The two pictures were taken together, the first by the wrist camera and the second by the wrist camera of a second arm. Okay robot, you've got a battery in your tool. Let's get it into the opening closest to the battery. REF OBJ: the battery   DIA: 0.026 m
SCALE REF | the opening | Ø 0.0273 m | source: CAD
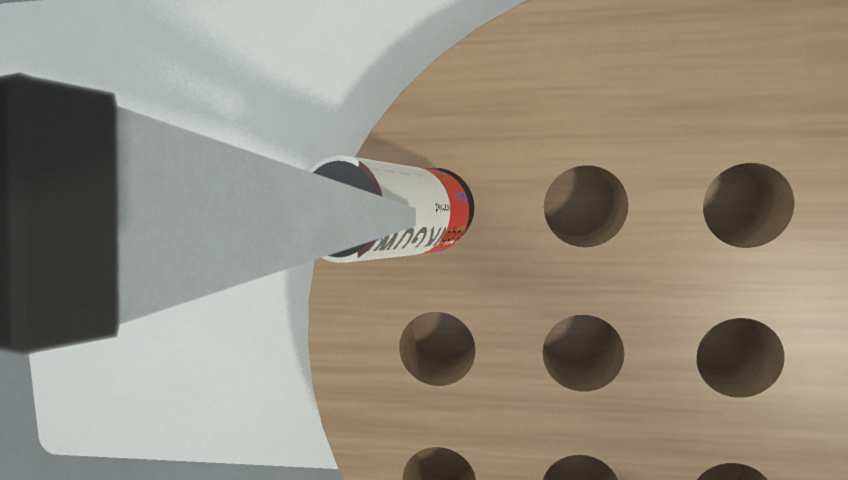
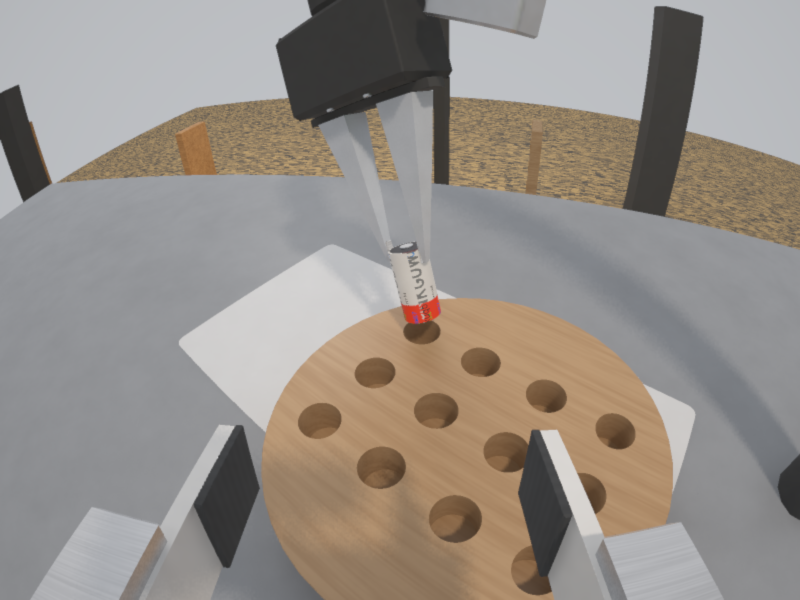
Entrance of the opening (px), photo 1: [434, 207]
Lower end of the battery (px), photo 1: [431, 211]
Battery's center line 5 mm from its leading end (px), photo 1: [424, 211]
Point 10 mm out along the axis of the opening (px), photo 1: [430, 210]
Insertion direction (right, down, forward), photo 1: [0.14, -0.13, 0.98]
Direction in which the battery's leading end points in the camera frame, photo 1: [0.47, -0.02, 0.88]
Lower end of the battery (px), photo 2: [423, 315]
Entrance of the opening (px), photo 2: [421, 331]
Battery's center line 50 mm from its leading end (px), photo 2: [406, 247]
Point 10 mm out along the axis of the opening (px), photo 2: [421, 320]
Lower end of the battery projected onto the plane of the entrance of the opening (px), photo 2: [423, 331]
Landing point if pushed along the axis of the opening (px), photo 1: [437, 207]
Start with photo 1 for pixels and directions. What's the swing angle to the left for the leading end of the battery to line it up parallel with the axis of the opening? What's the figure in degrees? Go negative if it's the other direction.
+20
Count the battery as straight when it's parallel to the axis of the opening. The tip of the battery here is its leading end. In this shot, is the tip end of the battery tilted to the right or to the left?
It's tilted to the right.
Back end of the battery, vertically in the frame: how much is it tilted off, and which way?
5°, up
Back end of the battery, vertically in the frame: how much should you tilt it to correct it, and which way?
5°, down
